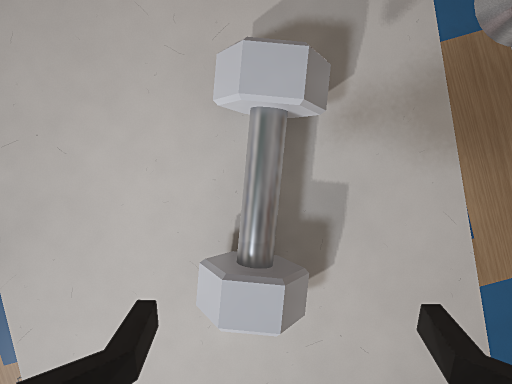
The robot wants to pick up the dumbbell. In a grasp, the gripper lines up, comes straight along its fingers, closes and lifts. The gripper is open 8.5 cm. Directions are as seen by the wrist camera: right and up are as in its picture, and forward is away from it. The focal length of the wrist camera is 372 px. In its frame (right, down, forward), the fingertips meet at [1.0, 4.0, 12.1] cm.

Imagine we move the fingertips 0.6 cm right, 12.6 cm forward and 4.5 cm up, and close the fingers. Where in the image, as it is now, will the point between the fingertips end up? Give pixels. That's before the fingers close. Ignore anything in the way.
[279, 185]

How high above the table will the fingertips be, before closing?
2.5 cm

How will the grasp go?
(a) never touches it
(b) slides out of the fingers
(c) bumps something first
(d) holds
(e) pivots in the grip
d

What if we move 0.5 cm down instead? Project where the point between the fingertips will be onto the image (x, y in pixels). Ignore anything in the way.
[287, 330]

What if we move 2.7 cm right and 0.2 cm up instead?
[372, 310]

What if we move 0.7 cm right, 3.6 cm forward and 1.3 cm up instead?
[296, 256]
